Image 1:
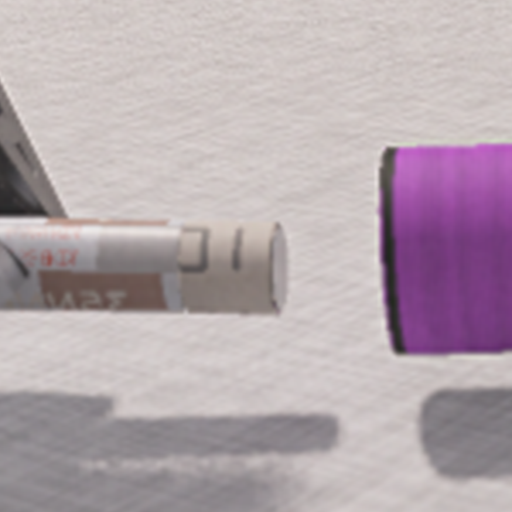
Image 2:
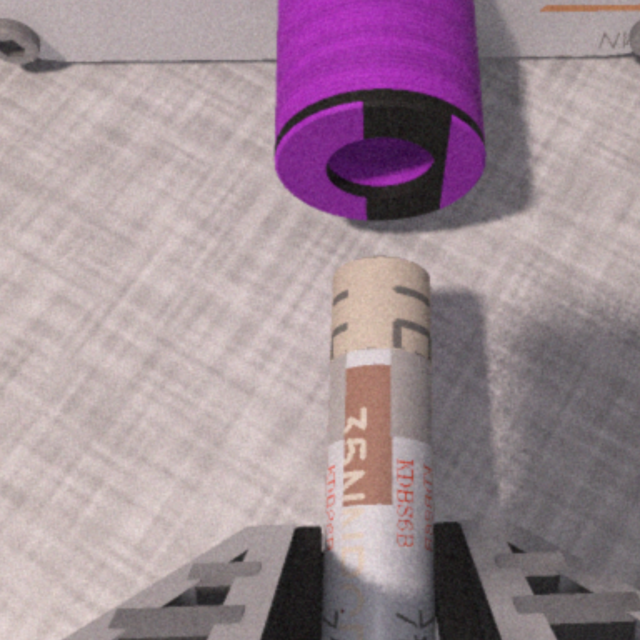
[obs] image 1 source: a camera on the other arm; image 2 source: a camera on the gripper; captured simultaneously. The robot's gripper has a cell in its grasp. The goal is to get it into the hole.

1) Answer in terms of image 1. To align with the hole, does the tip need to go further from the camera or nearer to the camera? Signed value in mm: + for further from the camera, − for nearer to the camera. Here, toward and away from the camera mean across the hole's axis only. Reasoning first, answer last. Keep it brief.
Image 1: tip at (281, 268), hole at (389, 253)
Image 2: tip at (381, 277), hole at (380, 170)
Let g be the gap along the axis, d the offset away from image 1's camera, and s the offset downward in image 1
s ≈ 1.4 mm
In image 1 it looks 12.3 mm out along the axis: 0.99 g - 0.1 d = 12.3
In image 2 it looks -0.2 mm across the axis (right is positive): -0.96 d + 0.29 s = -0.2
Solving: g = 12.5 mm, d = 0.6 mm
Answer: -0.6
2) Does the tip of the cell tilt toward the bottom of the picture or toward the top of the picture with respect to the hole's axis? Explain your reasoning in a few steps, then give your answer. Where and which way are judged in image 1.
Tip at (281, 268)
20 mm back along its center line: (103, 266)
If it were straight, that would be at (103, 274)
The difference has a component of 7.7 px toward the top of the picture
At about 8.97 px/mm, that's 7.7 / 8.97 = 0.9 mm
Its tail end leans asin(0.9 / 20) = 3° that way, so its tip points toward the bottom of the picture
Answer: Down
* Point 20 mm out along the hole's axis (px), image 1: (211, 258)
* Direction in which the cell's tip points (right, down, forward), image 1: [1.00, 0.01, 0.00]
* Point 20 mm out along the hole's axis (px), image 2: (385, 338)
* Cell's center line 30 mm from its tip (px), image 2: (379, 561)
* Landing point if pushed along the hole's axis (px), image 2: (378, 177)
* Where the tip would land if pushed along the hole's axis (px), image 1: (391, 265)
